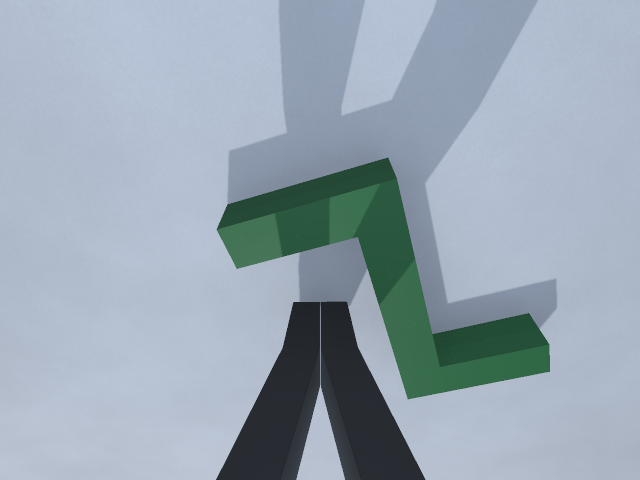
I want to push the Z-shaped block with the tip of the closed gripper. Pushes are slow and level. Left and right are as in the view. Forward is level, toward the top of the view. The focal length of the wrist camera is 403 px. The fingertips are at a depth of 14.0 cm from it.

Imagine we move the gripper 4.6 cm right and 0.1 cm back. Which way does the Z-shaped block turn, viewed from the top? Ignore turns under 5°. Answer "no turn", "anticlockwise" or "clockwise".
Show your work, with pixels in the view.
The push goes from [320, 321] to [451, 324].
In the view, it goes mostly right.
The center of mass is at [399, 293].
The push's line passes below the center of mass.
Pushing right, below the center of mass, turns it counterclockwise.
Answer: anticlockwise
